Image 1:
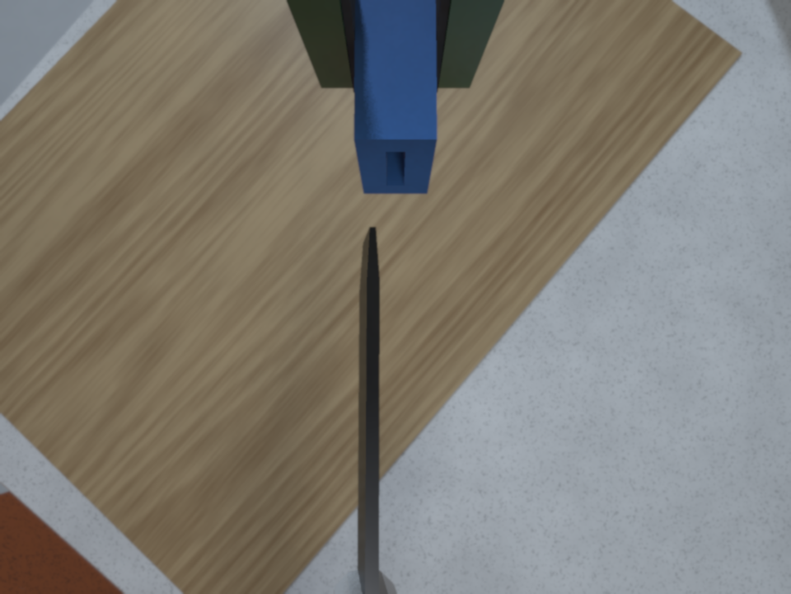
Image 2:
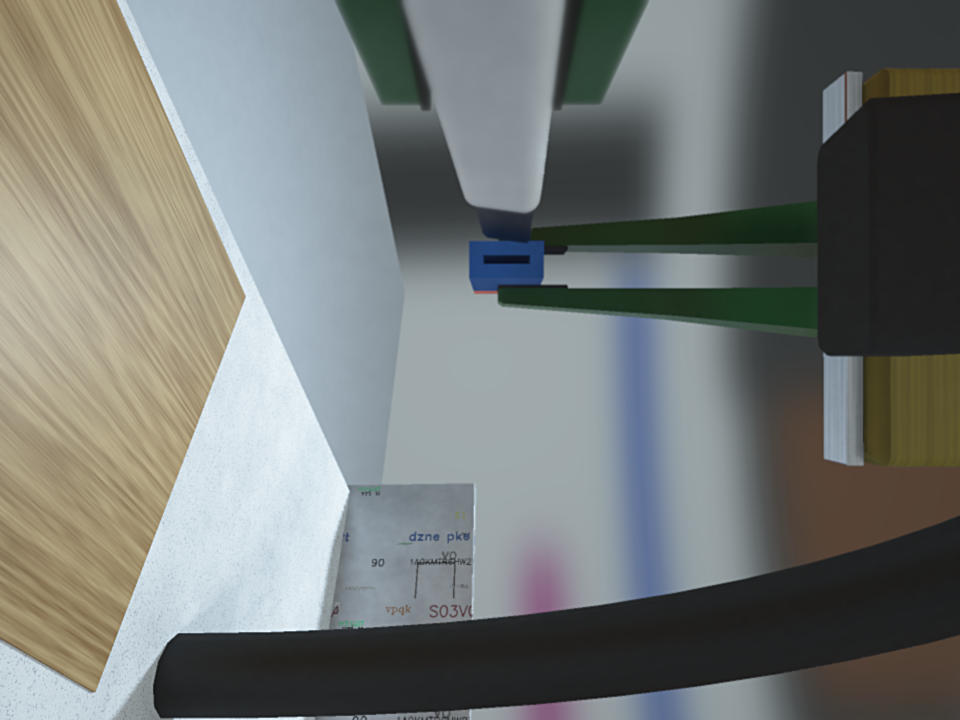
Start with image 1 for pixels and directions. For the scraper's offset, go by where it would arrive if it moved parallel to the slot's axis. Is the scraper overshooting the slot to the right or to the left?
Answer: left
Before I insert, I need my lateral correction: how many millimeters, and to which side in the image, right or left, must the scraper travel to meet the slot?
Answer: 4.2 mm, right
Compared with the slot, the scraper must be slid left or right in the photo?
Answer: Right
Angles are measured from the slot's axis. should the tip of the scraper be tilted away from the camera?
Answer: yes
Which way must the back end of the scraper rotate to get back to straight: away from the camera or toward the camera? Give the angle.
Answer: Toward the camera, 2°
